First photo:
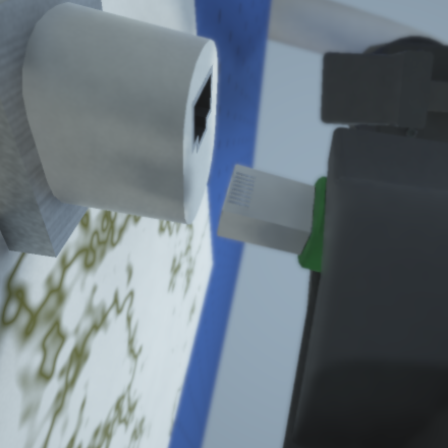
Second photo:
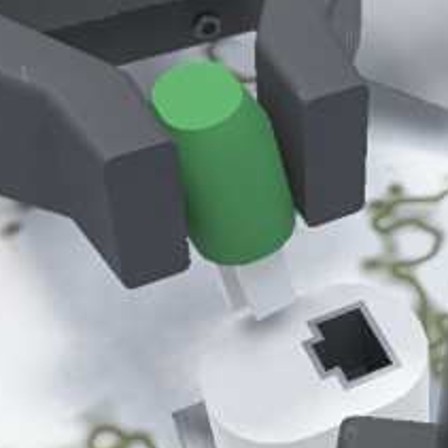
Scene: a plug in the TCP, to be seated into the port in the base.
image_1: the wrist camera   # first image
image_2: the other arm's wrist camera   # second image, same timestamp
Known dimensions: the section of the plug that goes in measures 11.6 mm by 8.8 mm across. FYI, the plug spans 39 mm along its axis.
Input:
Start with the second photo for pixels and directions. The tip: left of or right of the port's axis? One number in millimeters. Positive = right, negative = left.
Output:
-12.4

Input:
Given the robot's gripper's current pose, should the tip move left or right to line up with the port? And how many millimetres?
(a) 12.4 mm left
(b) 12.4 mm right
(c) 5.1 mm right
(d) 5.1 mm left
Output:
b
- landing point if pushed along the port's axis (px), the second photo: [266, 314]
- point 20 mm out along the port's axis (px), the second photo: [345, 255]
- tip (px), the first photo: [225, 198]
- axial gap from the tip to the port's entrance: 6.7 mm

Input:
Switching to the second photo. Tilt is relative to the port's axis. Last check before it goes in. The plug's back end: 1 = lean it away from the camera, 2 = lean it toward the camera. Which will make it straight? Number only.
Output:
1

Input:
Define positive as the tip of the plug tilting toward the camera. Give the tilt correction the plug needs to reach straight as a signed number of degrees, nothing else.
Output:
2
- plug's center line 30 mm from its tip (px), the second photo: [213, 144]
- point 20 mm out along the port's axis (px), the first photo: [315, 133]
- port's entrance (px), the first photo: [202, 107]
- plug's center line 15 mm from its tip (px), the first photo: [308, 220]
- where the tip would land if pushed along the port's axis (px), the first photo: [185, 191]
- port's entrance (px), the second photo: [353, 344]
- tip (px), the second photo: [261, 285]

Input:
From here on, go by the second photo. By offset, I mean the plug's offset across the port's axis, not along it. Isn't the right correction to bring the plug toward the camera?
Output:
Yes

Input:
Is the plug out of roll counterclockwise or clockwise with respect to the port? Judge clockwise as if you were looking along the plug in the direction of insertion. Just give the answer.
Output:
counterclockwise

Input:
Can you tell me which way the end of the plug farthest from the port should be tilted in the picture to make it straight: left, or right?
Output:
Right

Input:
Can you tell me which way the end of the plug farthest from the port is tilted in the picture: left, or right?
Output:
Left
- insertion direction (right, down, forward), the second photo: [-0.01, 0.65, 0.76]

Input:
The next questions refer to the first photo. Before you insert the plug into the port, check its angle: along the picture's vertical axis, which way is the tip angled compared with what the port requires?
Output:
Up

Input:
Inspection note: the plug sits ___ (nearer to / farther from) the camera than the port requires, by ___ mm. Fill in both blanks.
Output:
Nearer to, 3.4 mm
